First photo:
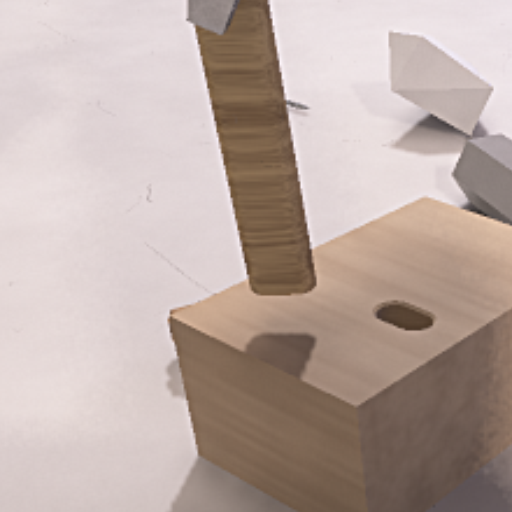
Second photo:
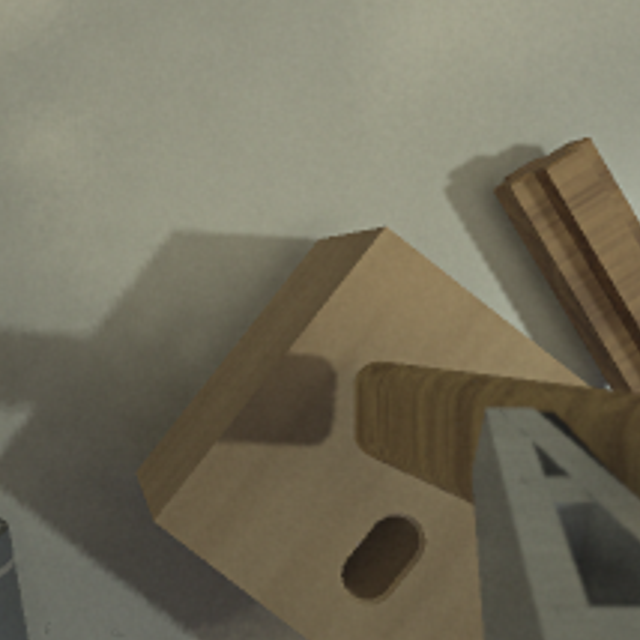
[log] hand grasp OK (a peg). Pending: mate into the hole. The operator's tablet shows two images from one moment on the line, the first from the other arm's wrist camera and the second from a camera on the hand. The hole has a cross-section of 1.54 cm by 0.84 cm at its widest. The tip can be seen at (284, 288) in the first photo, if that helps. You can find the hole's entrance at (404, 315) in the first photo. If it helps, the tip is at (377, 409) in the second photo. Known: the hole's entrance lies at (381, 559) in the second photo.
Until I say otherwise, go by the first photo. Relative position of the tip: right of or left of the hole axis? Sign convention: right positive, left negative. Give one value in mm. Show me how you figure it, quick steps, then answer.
Tip at (284, 288), hole at (404, 315)
Gap along the axis ≈ 9.5 mm
Pushed straight in, it lands at (289, 324)
Its miss has a component of 114.9 px left
Scale that way ≈ 4.4 px/mm
Offset = 114.9 / 4.4 = 26.1 mm
=> -26.1
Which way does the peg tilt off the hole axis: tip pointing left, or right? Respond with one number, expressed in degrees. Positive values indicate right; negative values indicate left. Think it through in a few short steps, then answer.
Tip at (284, 288)
50 mm back along its center line: (242, 71)
If it were straight, that would be at (253, 70)
The difference has a component of 10.9 px left
At about 5.23 px/mm, that's 10.9 / 5.23 = 2.1 mm
Its back end leans asin(2.1 / 50) = 2° that way, so its tip points right
=> 2
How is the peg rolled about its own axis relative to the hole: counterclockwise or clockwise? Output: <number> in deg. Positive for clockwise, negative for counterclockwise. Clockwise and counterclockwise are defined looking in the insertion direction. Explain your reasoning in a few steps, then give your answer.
Across its tip, its midline runs from (255, 289) to (313, 287)
Matched to the hole, that would run from (265, 280) to (304, 296)
So it's rolled about 38° counterclockwise
=> -38
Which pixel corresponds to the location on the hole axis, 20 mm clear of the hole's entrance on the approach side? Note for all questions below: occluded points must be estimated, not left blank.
(398, 239)
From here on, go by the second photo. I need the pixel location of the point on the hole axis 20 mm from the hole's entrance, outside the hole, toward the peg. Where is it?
(428, 599)
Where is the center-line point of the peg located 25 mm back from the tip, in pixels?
(438, 426)
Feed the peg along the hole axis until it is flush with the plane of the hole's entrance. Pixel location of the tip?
(358, 401)
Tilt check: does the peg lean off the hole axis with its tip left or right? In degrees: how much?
1° right
